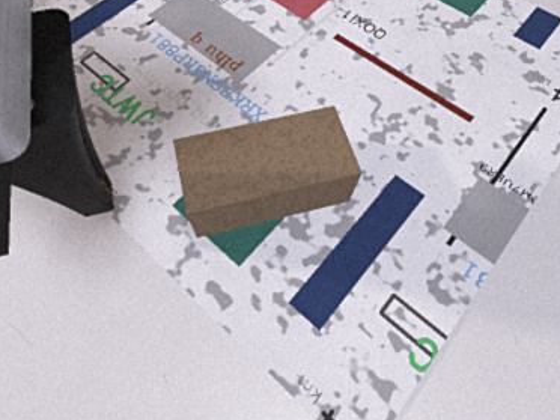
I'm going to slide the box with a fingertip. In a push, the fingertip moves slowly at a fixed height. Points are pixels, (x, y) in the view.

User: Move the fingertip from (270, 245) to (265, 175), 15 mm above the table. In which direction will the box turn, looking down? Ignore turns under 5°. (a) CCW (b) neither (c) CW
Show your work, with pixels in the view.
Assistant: In the view, it goes mostly up.
The center of mass is at (265, 172).
The push's line passes through the center of mass.
Pushing up, through the center of mass, slides it with almost no turn.
Answer: b
